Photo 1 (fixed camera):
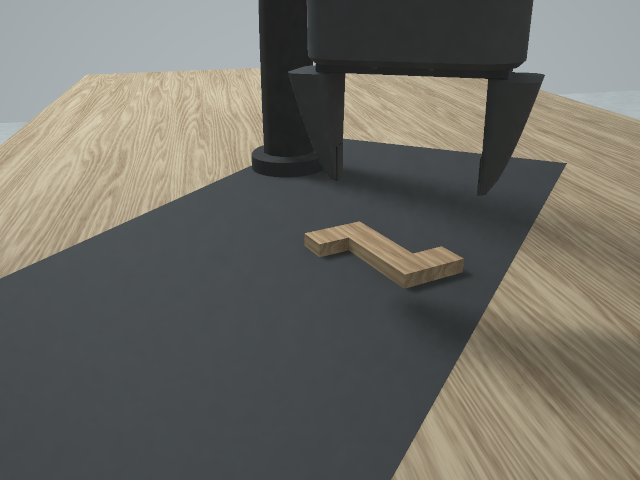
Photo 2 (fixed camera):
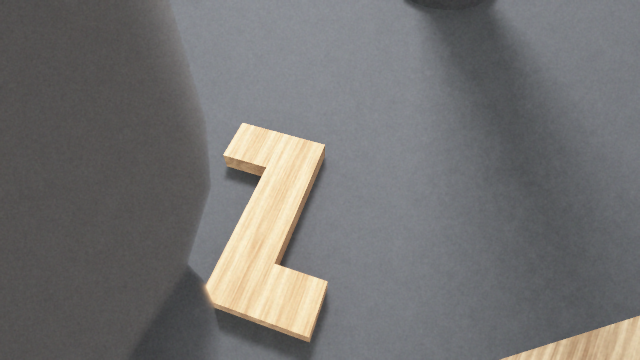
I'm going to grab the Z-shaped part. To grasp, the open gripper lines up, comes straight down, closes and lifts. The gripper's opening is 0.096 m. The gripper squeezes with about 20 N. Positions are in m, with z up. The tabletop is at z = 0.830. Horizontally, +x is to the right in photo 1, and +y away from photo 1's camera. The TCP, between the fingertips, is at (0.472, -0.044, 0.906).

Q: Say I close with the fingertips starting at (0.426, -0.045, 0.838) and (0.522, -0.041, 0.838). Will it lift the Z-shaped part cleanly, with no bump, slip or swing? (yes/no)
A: no
